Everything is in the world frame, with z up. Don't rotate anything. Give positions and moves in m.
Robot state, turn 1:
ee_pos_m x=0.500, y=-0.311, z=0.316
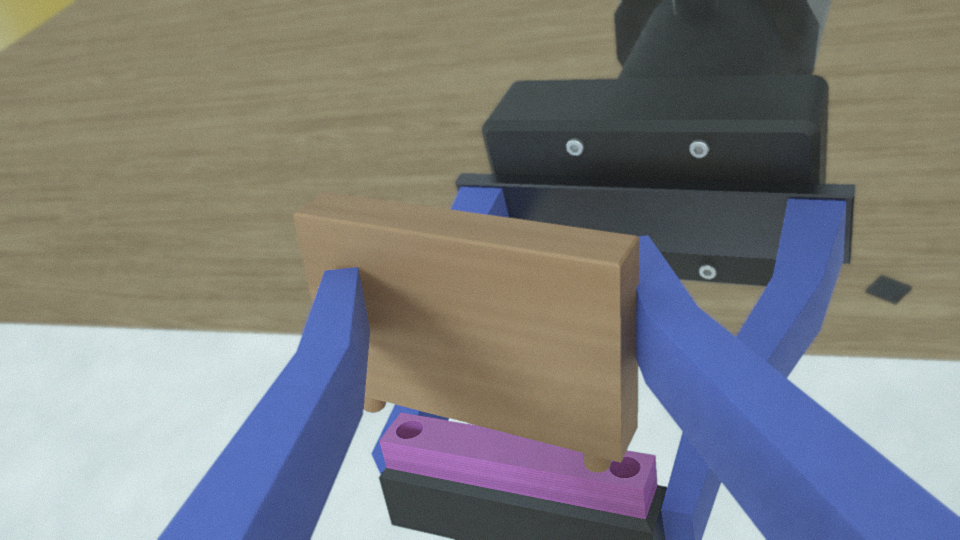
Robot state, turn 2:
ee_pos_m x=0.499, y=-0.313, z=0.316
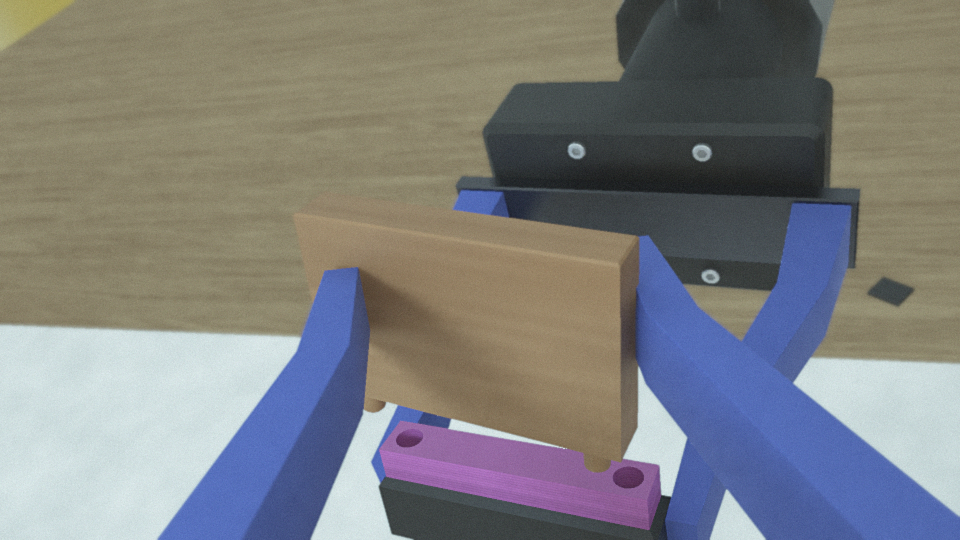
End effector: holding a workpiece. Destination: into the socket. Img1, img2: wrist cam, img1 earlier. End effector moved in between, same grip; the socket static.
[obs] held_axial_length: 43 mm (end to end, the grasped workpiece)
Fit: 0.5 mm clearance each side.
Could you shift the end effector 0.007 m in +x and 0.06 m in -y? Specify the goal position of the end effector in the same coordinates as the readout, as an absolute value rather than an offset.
x=0.506, y=-0.373, z=0.316
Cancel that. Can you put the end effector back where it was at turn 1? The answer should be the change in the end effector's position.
x=0.001, y=0.002, z=0.000
